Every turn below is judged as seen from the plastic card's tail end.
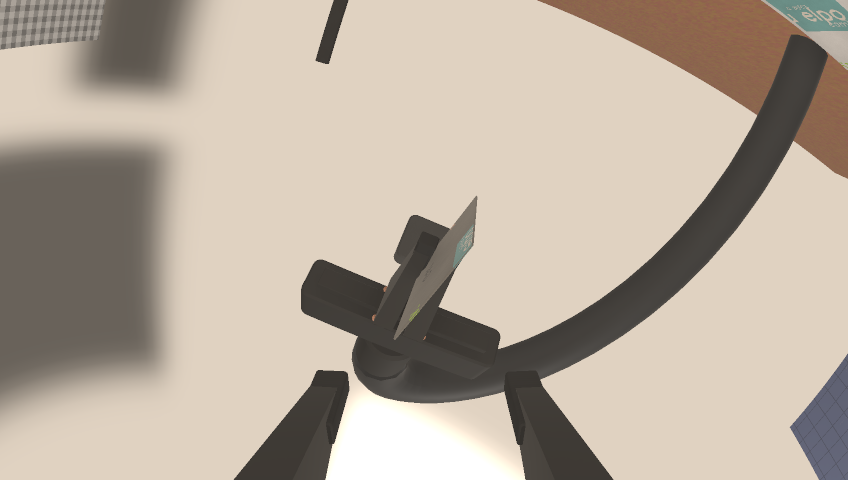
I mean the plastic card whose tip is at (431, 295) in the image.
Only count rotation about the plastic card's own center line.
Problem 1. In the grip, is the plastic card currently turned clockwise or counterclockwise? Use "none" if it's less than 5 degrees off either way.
counterclockwise
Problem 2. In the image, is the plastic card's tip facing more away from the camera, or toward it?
toward
